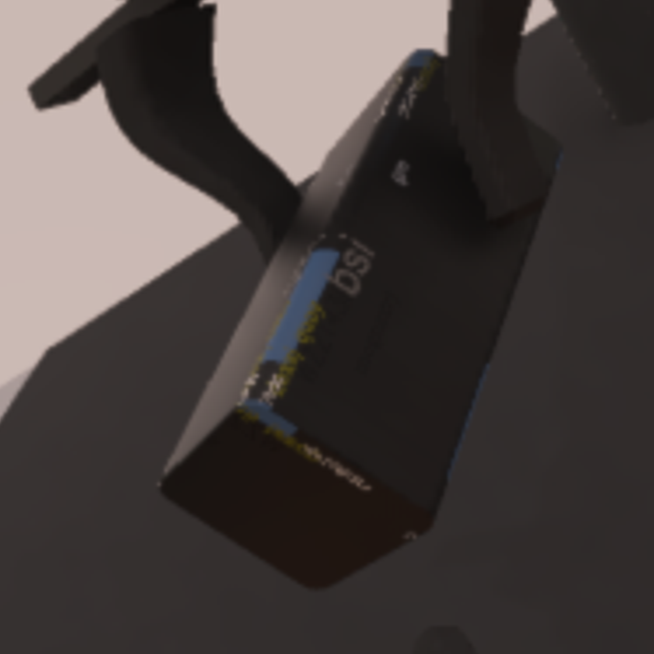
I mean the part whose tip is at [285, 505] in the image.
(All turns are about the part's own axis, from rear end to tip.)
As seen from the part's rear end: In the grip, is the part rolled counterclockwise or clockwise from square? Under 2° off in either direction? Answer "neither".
clockwise
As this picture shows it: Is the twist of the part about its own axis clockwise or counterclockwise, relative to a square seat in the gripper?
counterclockwise
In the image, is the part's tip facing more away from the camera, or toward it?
toward
